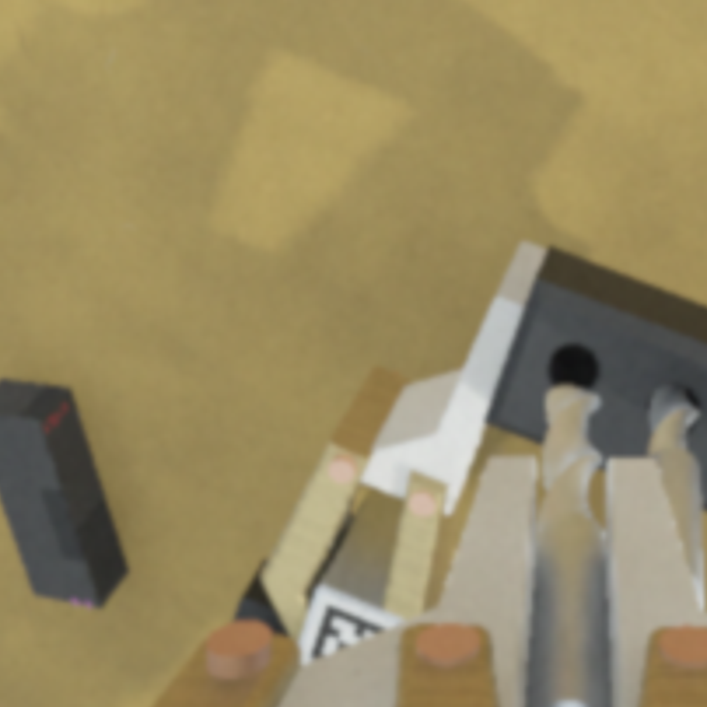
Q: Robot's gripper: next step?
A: Swing the grasped cutter's rear end 5° to the left, pivoting on its leading end. Move the grasped cutter 1 mm to the left and 3 mm further from the camera. Then slide it straight in.
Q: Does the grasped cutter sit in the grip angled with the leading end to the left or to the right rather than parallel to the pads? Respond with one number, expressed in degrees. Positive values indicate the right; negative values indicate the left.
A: 0
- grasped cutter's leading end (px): (573, 399)
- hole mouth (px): (573, 370)
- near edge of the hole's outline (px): (579, 345)
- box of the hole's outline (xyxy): [547, 344, 598, 396]
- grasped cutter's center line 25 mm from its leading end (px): (572, 477)
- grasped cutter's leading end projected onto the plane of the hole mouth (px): (584, 351)
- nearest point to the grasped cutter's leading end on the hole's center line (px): (560, 420)
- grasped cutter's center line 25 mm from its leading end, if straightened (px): (554, 476)
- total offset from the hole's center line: 4 mm
